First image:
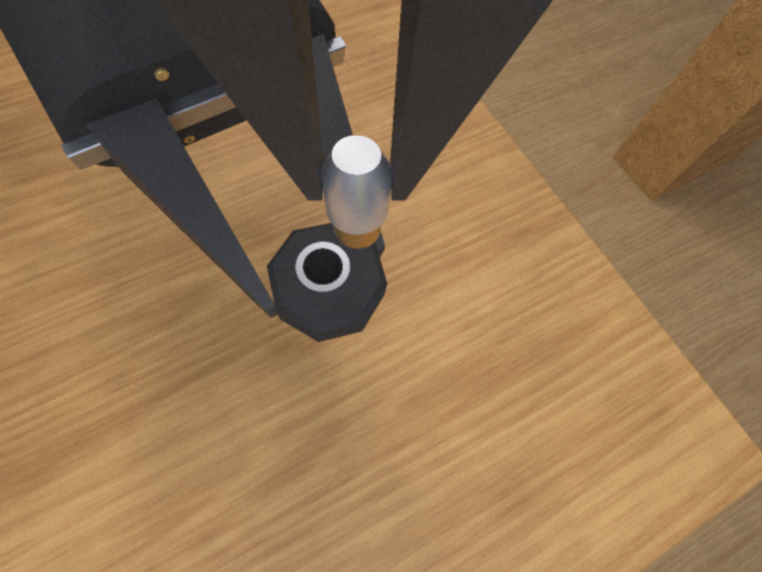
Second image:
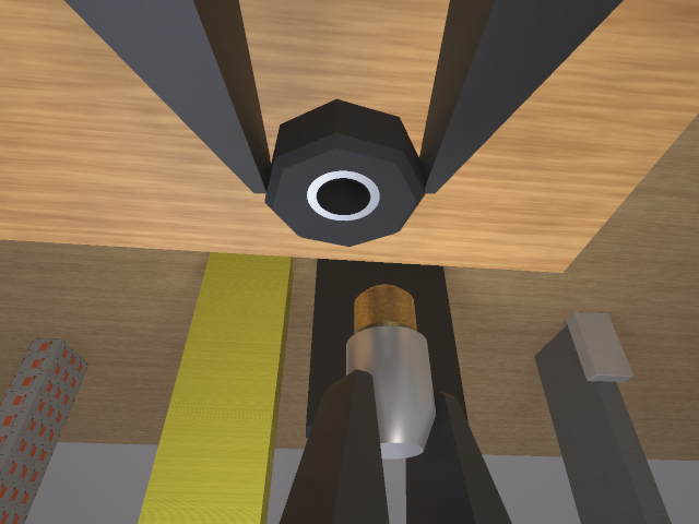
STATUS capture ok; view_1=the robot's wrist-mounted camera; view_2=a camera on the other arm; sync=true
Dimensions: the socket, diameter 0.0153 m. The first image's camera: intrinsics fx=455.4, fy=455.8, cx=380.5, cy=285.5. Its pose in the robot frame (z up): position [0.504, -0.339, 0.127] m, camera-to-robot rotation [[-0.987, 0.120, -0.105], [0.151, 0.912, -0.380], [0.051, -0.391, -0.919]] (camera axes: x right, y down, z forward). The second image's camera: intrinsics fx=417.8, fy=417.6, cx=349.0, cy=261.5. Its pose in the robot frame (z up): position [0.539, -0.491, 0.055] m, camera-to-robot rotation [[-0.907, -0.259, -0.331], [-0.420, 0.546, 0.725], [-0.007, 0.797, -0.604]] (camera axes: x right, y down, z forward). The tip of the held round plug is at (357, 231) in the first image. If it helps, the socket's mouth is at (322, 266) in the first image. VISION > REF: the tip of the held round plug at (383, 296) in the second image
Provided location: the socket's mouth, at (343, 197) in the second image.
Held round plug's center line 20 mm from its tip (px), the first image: (357, 195)
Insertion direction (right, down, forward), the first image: [-0.08, 0.35, 0.93]
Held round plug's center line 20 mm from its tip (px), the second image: (387, 370)
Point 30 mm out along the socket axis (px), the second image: (341, 289)
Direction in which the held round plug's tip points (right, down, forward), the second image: [0.00, -0.78, 0.62]
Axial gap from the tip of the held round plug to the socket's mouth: 28 mm
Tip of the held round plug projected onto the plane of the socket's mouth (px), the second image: (379, 211)
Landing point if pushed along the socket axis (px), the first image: (354, 265)

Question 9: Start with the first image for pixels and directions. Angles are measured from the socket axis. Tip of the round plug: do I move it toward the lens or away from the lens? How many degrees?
Away from the lens, 4°

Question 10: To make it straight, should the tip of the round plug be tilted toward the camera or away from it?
The tip should be tilted 4° away from the camera.

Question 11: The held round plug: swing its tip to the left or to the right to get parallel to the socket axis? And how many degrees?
2° left

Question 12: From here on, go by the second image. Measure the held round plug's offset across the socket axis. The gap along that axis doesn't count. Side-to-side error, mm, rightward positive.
10 mm

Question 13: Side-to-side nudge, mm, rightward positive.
-10 mm
